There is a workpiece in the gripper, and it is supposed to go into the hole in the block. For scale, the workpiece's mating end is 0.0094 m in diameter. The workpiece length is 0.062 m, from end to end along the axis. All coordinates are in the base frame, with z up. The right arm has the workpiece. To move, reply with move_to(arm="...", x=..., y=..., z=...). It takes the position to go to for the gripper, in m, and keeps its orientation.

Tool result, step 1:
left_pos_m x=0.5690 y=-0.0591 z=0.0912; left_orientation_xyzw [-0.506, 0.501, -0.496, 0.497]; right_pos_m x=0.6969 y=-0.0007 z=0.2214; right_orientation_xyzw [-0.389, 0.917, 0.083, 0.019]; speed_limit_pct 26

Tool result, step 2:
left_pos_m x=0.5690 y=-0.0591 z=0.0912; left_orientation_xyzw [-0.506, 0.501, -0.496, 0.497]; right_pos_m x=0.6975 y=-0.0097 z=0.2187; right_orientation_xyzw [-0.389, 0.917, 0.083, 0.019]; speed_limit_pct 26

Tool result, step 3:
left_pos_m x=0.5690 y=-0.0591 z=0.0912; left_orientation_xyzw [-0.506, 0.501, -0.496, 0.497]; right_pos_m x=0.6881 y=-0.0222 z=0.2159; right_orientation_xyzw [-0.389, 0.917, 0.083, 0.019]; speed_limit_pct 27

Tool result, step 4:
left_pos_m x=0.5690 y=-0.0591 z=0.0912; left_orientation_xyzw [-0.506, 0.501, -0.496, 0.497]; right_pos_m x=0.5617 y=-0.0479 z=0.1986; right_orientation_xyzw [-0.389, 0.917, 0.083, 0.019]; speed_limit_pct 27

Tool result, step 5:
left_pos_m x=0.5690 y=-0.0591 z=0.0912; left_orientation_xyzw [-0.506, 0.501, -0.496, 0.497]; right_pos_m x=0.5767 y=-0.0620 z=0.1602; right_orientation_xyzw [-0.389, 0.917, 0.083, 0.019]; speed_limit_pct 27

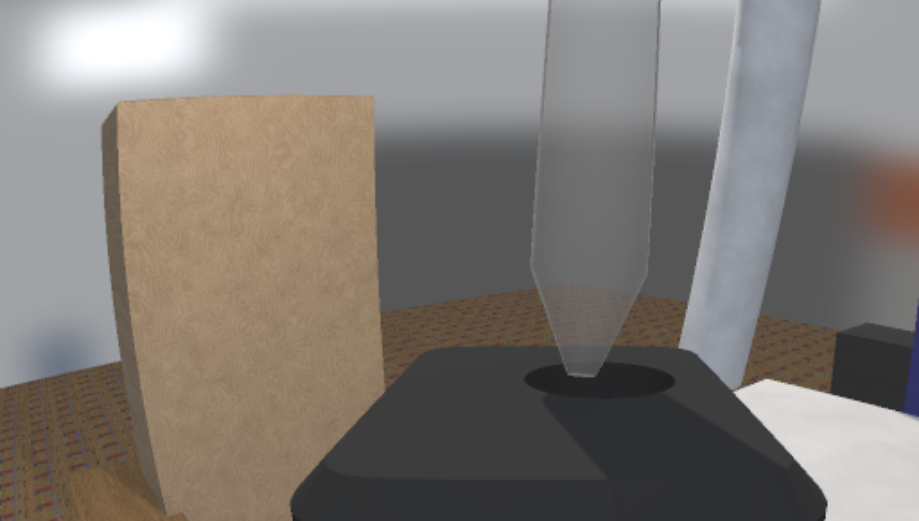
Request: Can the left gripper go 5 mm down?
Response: move_to(arm="left", x=0.5690, y=-0.0591, z=0.0862)
